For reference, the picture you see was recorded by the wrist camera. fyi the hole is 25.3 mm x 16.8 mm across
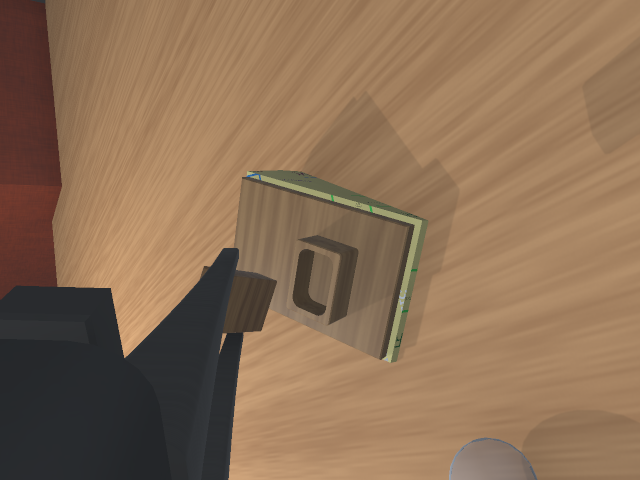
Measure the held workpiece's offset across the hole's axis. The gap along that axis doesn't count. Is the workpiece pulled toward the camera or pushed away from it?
pulled
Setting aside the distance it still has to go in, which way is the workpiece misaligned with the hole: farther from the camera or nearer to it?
Nearer
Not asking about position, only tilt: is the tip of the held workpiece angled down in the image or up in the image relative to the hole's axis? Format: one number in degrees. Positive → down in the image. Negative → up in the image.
12
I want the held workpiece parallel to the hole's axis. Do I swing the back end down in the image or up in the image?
Down
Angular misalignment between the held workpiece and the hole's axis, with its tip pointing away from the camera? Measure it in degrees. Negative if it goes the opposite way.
13
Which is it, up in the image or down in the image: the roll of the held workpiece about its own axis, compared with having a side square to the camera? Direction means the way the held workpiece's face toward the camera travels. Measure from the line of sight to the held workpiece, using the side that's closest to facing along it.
Down
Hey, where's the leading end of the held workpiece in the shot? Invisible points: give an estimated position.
[259, 301]
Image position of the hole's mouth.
[312, 282]
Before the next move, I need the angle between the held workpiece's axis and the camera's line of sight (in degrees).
33
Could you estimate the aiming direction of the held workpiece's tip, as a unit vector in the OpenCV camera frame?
[0.44, 0.13, 0.89]
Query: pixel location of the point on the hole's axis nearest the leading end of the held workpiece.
[253, 302]
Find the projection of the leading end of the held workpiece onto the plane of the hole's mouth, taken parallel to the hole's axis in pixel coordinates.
[317, 281]
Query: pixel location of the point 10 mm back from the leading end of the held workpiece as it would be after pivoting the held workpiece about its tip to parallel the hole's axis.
[238, 308]
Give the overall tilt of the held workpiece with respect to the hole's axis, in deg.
17
